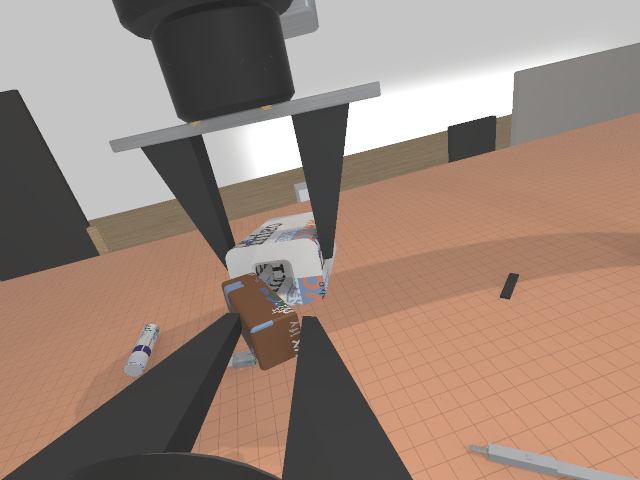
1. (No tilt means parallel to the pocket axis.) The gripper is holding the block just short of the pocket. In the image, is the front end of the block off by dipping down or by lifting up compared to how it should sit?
down

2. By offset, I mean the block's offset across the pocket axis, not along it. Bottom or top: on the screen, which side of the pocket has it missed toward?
bottom

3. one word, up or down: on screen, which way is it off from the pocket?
down

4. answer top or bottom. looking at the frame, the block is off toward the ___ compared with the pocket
bottom

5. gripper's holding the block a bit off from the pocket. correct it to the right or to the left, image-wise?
to the right

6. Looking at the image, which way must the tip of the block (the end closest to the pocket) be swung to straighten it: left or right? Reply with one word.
right

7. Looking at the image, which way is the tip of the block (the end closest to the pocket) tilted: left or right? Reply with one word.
left

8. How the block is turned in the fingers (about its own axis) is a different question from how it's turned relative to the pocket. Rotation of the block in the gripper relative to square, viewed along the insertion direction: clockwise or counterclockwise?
Counterclockwise

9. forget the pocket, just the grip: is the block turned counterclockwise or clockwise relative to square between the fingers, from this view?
counterclockwise

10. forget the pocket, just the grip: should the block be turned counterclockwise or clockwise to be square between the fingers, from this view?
clockwise
